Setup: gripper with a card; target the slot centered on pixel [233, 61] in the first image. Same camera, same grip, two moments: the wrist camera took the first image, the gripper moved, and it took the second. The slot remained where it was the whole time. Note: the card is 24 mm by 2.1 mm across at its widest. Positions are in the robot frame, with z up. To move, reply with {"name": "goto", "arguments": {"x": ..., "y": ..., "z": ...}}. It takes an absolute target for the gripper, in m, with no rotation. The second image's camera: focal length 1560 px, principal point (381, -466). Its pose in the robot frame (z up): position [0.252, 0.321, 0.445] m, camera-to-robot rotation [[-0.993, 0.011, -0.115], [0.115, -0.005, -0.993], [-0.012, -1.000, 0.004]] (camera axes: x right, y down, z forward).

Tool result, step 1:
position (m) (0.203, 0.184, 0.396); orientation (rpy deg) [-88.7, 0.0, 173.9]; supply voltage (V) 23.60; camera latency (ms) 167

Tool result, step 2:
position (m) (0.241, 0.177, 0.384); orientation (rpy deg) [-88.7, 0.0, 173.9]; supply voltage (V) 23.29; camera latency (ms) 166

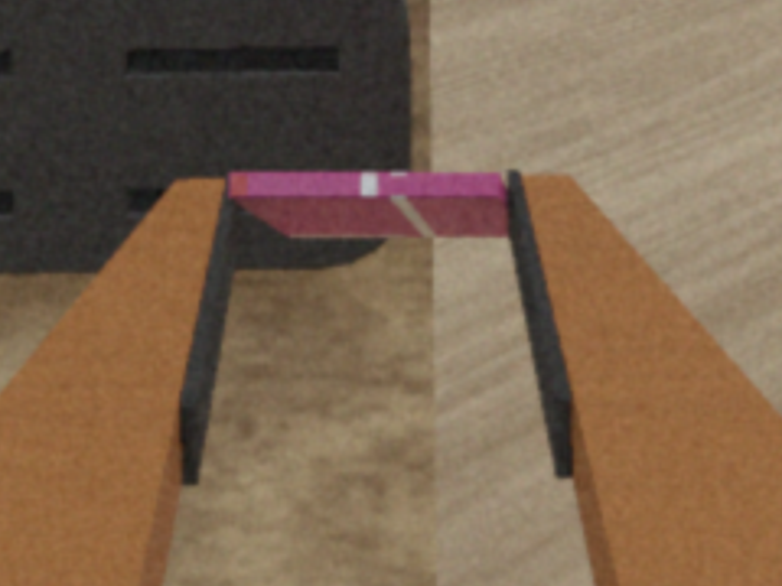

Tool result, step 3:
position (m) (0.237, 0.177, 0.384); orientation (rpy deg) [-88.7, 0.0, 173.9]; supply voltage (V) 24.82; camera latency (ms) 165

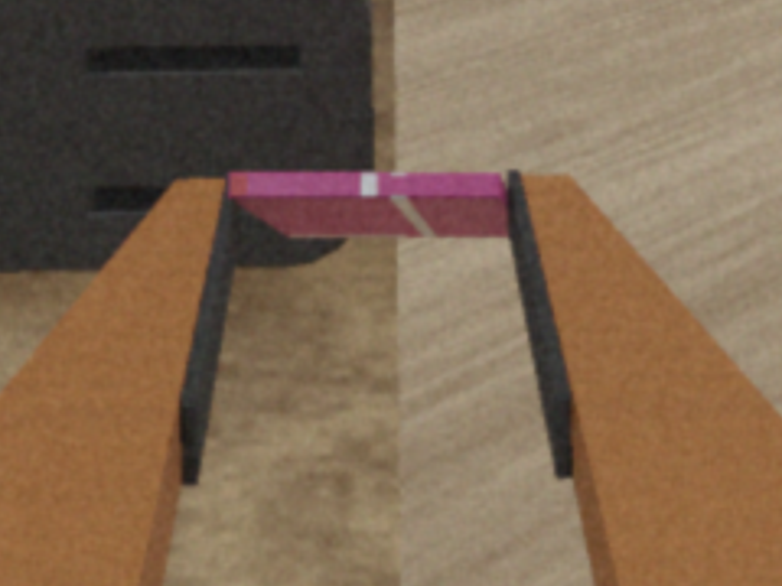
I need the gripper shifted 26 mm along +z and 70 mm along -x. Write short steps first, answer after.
Now at (0.237, 0.177, 0.384)
Move by (-0.070, 0.000, 0.026)
x: 0.237 - 0.070 = 0.167
y: 0.177 + 0.000 = 0.177
z: 0.384 + 0.026 = 0.410
So: {"name": "goto", "arguments": {"x": 0.167, "y": 0.177, "z": 0.410}}
